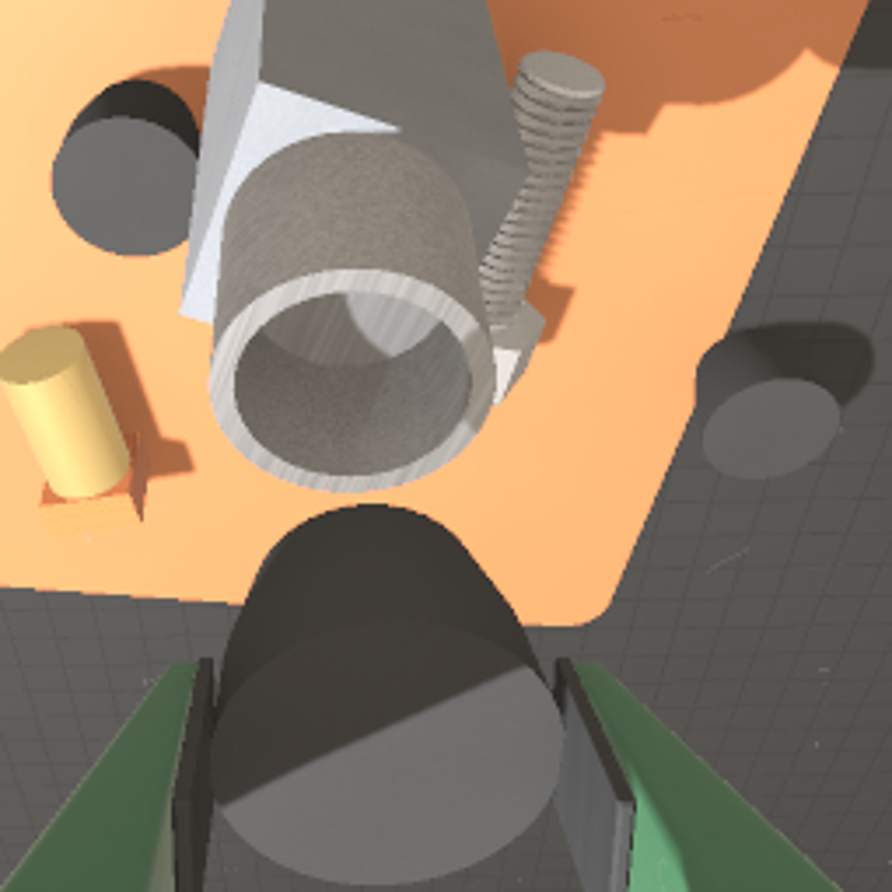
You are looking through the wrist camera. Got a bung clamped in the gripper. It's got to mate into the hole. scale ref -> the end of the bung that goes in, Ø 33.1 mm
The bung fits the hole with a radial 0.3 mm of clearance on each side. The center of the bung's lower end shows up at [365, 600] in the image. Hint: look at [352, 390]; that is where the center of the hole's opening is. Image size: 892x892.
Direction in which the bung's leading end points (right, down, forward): [-0.04, -0.52, 0.85]
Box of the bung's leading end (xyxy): [252, 504, 479, 687]
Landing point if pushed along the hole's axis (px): [356, 383]
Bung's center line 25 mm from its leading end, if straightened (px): [374, 785]
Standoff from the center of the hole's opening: 40.2 mm
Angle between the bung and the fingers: 14°
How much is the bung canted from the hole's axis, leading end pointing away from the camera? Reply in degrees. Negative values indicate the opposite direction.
+12
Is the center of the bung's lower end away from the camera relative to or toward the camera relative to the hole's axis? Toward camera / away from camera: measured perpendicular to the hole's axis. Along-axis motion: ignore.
Toward
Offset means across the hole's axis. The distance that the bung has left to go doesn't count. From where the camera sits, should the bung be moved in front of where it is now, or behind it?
behind
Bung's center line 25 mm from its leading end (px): [385, 750]
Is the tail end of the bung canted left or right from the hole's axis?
Right
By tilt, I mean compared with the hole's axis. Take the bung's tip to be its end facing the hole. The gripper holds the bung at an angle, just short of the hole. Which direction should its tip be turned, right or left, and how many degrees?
Right, 3 degrees
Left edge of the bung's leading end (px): [252, 608]
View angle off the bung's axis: 37°
